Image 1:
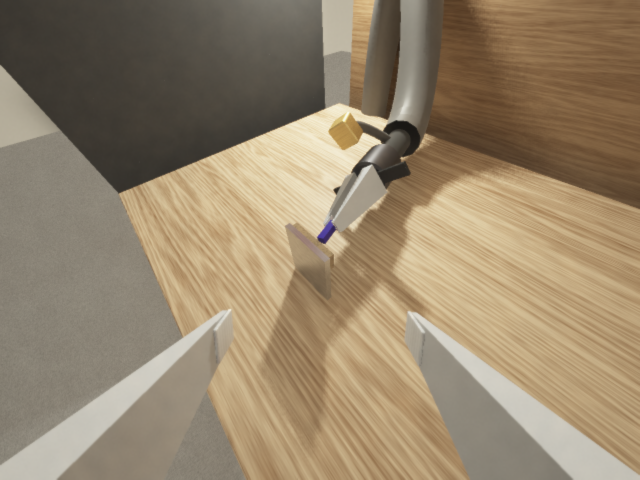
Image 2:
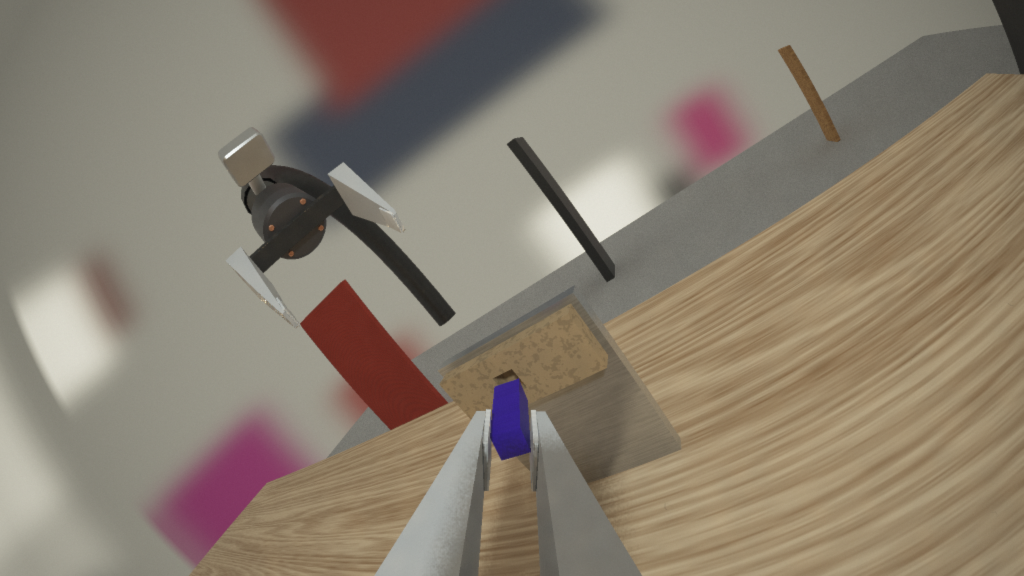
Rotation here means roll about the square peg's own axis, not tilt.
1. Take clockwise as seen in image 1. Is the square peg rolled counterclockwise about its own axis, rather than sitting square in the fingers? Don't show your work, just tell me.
no
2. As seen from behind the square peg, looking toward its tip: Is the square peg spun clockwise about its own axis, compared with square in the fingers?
no
